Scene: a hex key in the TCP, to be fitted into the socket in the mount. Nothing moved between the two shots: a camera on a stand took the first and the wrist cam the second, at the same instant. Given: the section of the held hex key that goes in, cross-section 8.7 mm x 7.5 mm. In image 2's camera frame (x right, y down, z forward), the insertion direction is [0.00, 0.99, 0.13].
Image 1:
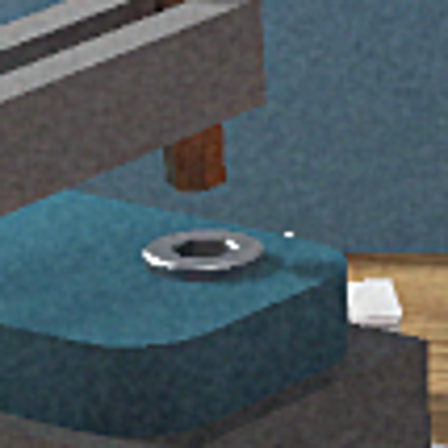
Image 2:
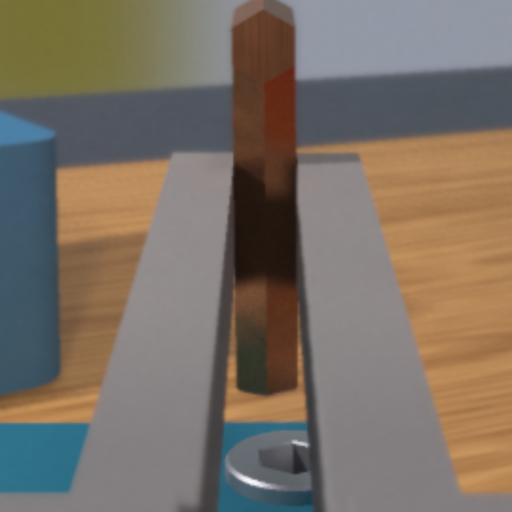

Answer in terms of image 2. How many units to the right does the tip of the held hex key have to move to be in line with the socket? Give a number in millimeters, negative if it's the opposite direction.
3

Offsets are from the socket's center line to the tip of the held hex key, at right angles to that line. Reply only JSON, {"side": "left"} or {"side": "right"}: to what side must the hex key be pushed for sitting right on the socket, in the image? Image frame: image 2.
{"side": "right"}

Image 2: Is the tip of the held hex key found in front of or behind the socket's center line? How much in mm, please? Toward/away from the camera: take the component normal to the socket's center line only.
Behind, 3 mm

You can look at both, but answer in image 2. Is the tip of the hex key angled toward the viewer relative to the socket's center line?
No

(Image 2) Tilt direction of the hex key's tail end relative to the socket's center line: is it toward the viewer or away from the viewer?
Toward
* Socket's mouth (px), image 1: [203, 247]
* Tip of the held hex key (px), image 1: [195, 184]
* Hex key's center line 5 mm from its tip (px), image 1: [193, 151]
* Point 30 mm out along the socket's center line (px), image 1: [197, 44]
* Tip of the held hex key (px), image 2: [267, 385]
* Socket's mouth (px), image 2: [294, 456]
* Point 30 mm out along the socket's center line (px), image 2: [294, 218]
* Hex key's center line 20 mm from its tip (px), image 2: [265, 228]
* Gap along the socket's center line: 8 mm
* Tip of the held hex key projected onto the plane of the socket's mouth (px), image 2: [267, 447]
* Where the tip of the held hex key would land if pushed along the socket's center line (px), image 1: [197, 239]
